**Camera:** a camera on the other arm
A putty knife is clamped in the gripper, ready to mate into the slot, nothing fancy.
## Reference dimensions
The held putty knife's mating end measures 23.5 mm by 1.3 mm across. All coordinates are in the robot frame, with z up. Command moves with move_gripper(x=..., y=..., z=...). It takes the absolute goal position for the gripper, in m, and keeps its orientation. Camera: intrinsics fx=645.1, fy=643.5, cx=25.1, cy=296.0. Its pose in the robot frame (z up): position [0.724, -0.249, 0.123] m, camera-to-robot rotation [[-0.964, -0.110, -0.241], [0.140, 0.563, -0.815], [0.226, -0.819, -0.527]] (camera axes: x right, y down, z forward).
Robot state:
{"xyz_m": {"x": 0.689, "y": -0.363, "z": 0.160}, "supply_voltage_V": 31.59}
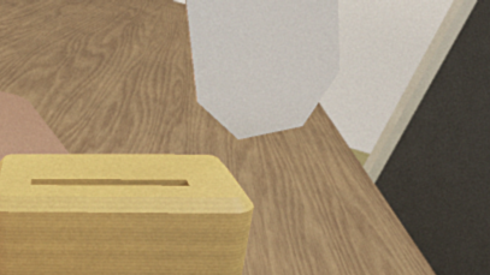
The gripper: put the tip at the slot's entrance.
move_gripper(x=0.719, y=-0.354, z=0.150)
